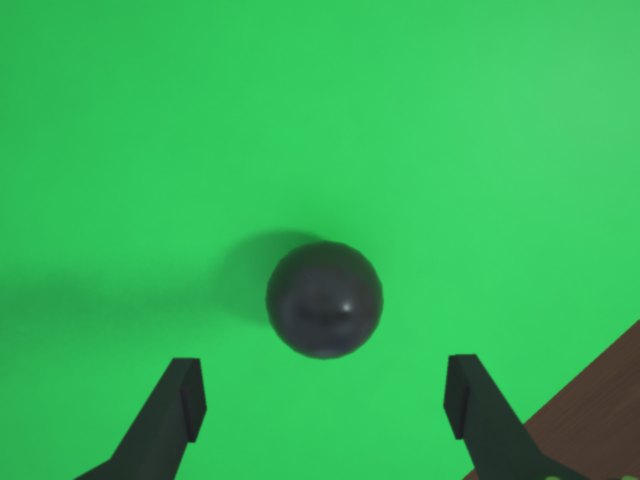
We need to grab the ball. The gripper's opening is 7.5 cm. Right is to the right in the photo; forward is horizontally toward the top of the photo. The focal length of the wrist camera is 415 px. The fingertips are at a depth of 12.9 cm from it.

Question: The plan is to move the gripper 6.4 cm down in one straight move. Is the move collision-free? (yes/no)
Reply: yes

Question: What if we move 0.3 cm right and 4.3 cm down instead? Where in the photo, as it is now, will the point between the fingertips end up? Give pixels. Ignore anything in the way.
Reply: (330, 311)

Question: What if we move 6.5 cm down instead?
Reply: (323, 287)
